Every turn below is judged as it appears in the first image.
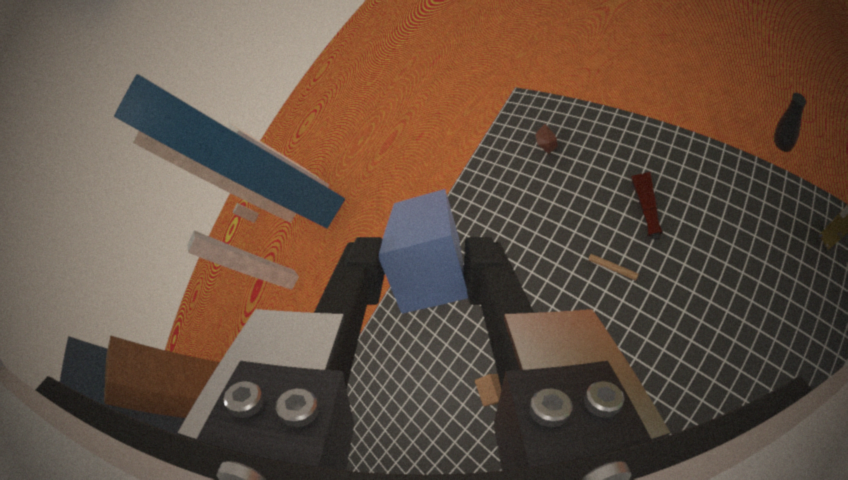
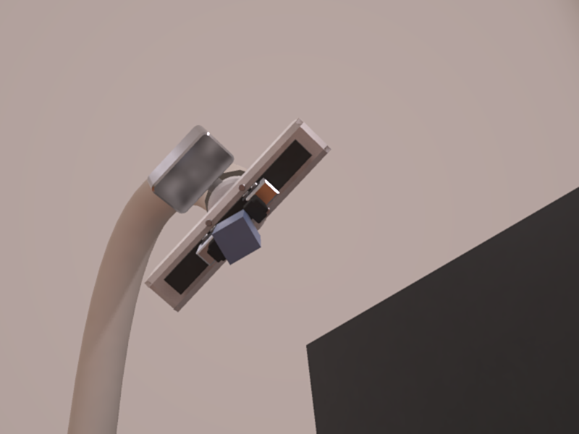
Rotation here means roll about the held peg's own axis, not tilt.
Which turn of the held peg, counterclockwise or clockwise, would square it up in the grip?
clockwise
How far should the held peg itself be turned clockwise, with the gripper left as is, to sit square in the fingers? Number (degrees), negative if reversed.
17
